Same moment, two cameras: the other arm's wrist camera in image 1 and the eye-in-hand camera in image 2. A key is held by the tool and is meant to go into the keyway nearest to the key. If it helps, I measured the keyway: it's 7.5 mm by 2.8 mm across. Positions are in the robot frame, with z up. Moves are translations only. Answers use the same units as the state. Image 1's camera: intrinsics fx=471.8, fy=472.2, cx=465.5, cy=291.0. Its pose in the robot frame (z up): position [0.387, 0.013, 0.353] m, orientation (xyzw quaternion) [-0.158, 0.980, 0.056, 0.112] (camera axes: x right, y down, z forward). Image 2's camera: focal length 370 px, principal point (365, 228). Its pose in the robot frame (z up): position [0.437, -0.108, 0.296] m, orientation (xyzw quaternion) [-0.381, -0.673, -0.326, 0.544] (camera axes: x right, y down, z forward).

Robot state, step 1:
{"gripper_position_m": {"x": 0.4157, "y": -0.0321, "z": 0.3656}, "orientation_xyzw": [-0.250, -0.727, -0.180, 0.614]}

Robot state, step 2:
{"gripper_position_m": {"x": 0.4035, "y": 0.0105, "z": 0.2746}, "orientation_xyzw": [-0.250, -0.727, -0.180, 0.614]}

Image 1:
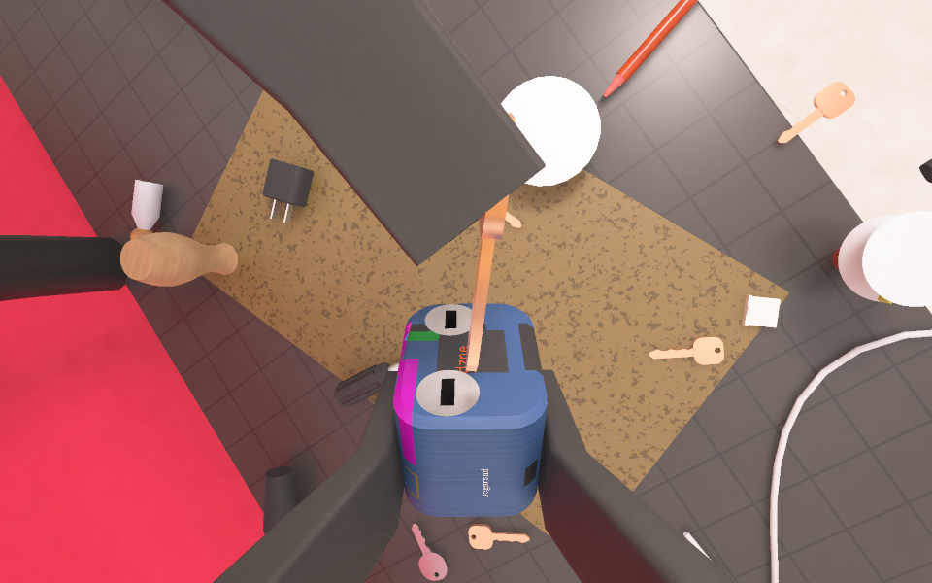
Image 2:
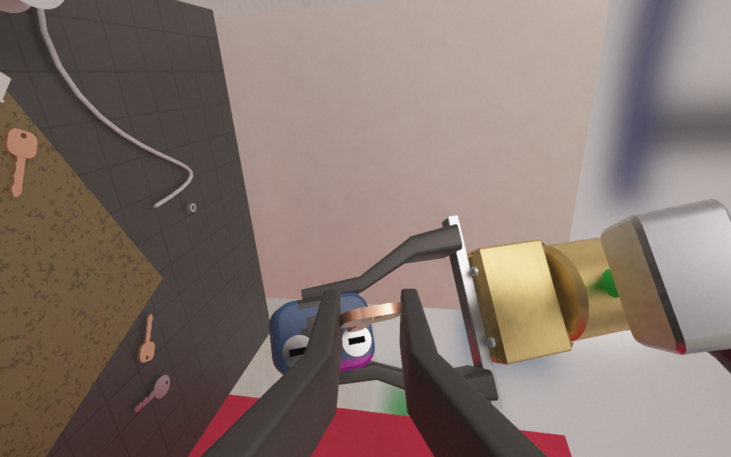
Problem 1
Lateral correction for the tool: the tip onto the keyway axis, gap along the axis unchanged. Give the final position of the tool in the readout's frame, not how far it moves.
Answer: {"x": 0.4070, "y": 0.0128, "z": 0.2776}
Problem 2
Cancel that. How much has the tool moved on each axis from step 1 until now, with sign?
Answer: {"x": -0.0122, "y": 0.0426, "z": -0.0910}
